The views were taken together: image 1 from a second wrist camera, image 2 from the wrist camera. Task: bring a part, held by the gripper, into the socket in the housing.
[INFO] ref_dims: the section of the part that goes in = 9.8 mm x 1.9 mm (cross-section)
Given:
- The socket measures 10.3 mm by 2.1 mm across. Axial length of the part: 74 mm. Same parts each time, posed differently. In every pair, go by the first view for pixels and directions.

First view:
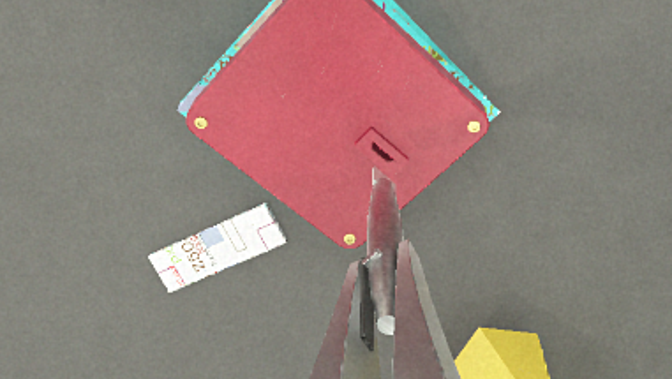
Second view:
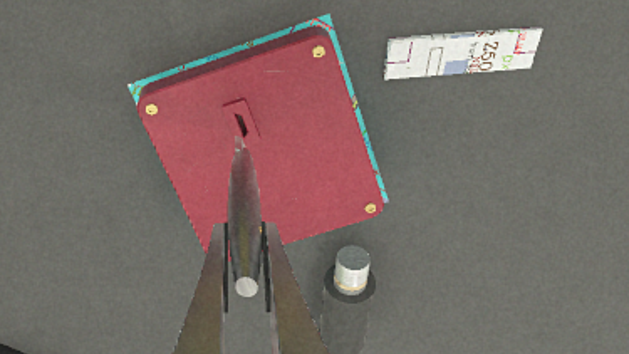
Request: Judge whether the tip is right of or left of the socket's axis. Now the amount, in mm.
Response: 0.1 mm right
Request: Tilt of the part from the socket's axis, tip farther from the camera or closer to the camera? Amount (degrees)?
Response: 0°
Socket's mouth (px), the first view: x=381, y=153
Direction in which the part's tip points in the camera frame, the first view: [-0.02, -0.48, 0.87]

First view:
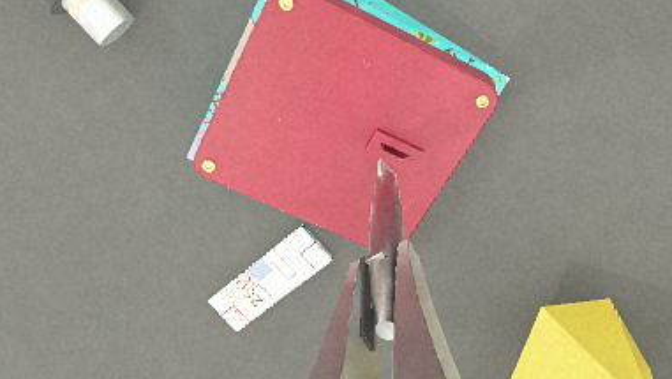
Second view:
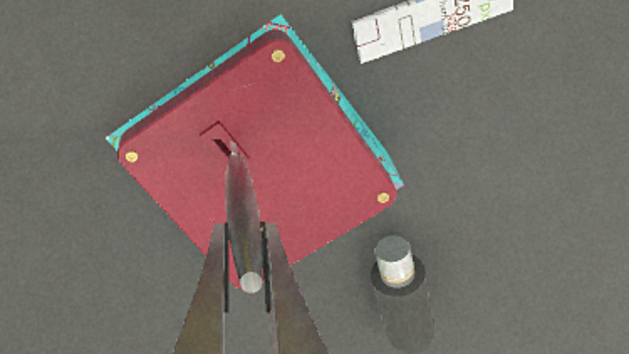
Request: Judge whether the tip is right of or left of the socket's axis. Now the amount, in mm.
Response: 2.7 mm left
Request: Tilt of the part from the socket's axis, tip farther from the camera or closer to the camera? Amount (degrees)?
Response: 2° closer
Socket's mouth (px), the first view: x=394, y=152
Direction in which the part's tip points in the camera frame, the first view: [0.01, -0.54, 0.84]

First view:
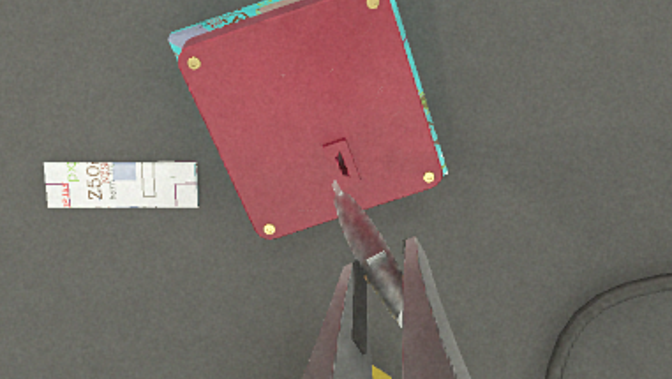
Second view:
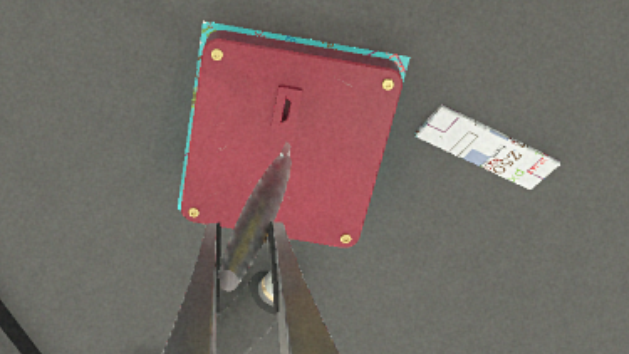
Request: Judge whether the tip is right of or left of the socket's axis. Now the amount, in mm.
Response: 2.4 mm left
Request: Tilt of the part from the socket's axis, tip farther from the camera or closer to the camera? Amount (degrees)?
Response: 2° farther
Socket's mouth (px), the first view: x=342, y=165
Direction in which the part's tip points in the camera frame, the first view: [-0.27, -0.40, 0.88]

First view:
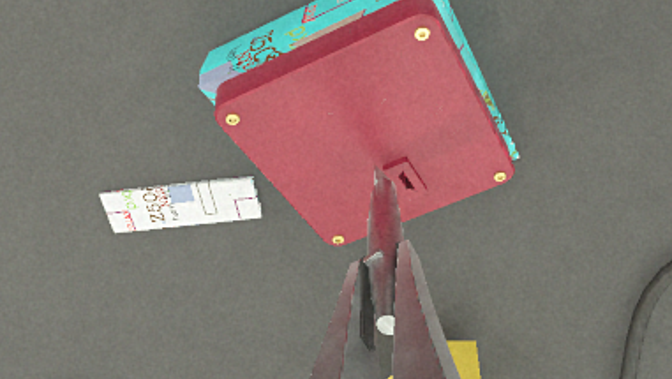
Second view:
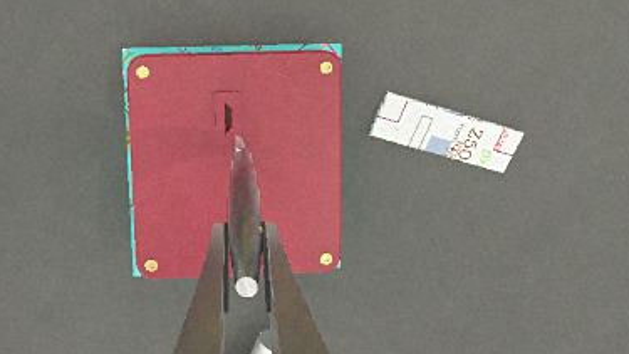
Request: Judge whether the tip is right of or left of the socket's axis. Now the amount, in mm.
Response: 6.9 mm left
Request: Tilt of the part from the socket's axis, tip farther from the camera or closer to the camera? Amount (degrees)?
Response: 19° farther
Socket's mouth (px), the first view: x=406, y=182
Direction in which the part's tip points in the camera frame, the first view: [-0.01, -0.49, 0.87]

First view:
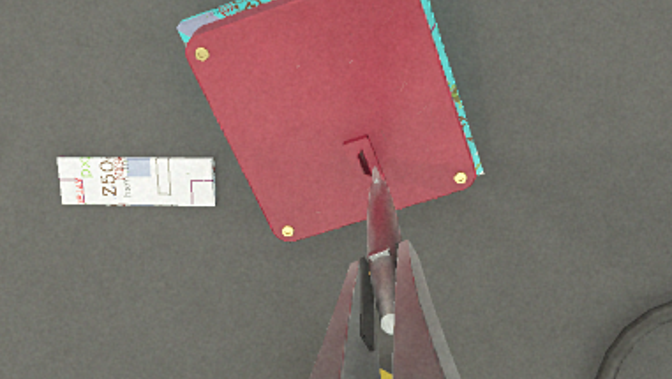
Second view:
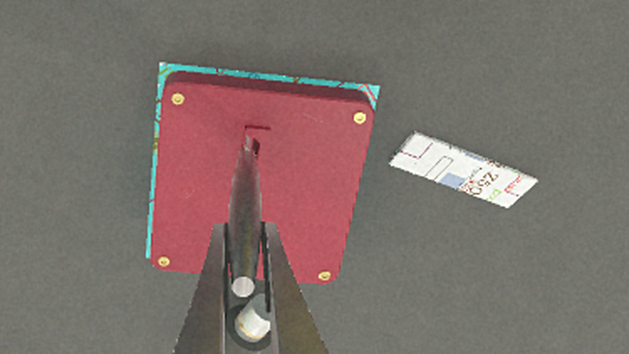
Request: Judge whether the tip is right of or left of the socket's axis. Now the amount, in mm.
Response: 4.5 mm right
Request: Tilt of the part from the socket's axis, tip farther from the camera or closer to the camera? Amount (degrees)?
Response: 1° farther
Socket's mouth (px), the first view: x=364, y=164
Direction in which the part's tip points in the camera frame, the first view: [-0.05, -0.47, 0.88]
